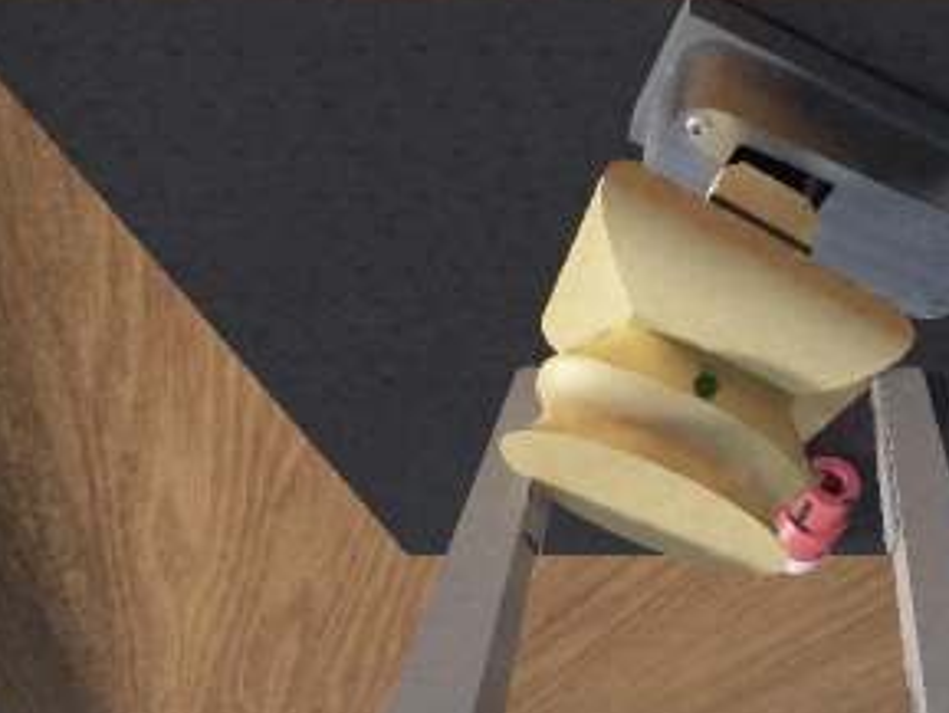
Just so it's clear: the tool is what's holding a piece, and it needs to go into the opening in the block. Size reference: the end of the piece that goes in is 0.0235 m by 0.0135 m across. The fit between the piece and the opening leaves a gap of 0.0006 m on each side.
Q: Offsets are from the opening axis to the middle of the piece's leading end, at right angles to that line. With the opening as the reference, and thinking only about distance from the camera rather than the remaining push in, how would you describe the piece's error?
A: Closer to the camera than the target
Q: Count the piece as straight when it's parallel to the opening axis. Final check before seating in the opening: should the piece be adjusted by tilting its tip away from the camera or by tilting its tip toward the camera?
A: It should be adjusted by tilting its tip 3° toward the camera.
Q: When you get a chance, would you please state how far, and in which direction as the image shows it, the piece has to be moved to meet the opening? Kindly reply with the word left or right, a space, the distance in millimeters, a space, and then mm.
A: right 1 mm
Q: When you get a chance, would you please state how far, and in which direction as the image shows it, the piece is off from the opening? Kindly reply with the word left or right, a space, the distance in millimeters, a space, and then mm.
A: left 1 mm
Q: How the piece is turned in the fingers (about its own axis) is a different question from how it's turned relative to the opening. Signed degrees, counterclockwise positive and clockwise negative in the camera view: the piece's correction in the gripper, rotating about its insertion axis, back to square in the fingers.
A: 27°
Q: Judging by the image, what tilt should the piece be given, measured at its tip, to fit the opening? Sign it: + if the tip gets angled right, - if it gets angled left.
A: -13°
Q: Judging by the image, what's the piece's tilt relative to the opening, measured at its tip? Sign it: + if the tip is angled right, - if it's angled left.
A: 13°
